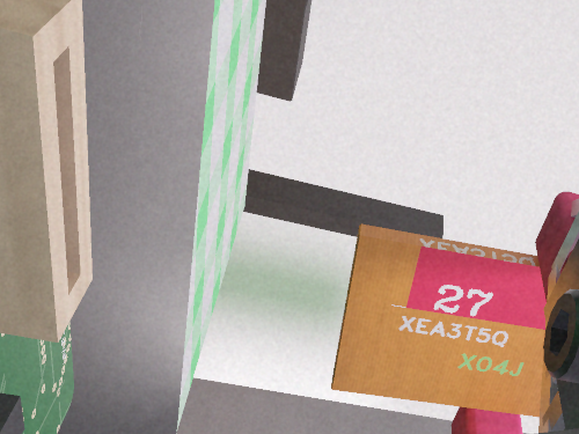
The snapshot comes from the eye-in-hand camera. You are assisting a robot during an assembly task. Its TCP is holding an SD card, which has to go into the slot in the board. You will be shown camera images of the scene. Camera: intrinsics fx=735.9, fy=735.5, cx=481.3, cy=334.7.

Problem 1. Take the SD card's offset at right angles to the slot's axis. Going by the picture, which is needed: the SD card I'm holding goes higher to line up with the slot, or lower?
higher
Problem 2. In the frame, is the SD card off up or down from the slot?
down
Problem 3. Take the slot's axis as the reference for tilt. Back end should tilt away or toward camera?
away
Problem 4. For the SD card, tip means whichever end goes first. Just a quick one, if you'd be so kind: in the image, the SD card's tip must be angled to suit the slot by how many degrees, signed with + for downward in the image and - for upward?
-3°
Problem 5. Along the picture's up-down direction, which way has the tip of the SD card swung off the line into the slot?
Downward
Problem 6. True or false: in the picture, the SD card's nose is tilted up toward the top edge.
False
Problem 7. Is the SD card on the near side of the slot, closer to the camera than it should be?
No
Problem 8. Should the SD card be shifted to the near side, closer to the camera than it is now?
Yes
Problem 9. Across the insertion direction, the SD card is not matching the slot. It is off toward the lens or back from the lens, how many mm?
Back from the lens, 9 mm.
